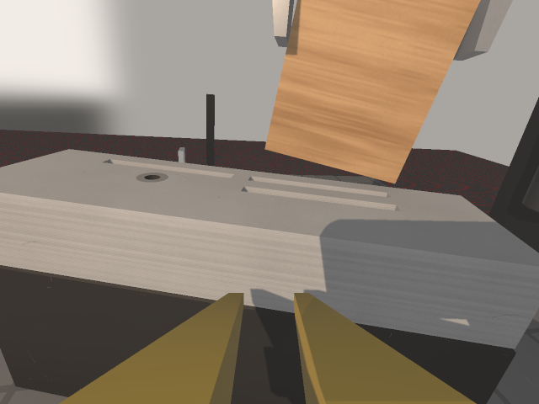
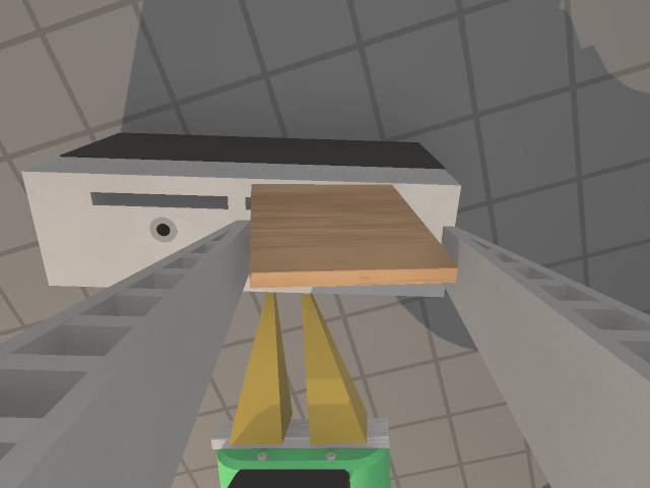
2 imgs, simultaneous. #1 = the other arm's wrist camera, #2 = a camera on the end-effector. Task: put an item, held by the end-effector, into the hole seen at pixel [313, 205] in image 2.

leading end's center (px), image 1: (328, 164)
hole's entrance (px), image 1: (317, 186)
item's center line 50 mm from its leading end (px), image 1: (373, 31)
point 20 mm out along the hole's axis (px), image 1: (325, 137)
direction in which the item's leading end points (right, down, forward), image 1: [-0.21, 0.86, 0.46]
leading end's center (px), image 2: (323, 189)
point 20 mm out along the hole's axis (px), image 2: (311, 222)
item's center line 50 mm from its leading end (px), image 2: (345, 247)
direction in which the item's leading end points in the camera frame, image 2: [-0.14, -0.45, 0.88]
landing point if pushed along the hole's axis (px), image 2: (323, 185)
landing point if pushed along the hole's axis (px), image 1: (326, 180)

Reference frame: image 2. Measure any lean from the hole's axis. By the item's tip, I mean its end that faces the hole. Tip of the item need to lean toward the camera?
No

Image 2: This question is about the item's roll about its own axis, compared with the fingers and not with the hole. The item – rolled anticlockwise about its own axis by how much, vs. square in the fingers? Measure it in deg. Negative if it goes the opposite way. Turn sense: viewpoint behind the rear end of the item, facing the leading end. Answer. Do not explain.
-1

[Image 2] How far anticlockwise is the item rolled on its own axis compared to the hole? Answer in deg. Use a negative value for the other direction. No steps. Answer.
-1

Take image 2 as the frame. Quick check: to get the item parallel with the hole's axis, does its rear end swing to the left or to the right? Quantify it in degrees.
left, 8 degrees

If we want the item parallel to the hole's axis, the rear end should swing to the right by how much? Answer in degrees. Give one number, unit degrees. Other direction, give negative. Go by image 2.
-8

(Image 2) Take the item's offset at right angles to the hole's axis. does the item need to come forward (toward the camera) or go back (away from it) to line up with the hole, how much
back, 9 mm

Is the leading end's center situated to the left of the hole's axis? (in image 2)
no

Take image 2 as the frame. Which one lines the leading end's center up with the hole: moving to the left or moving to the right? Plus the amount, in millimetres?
left, 4 mm

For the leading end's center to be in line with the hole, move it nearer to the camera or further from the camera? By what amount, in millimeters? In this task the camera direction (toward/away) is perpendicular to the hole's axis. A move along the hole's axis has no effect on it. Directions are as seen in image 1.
nearer, 9 mm

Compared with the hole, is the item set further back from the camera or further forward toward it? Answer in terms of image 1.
Further back

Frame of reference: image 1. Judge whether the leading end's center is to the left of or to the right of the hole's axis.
right

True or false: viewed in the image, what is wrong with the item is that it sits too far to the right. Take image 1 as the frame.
True
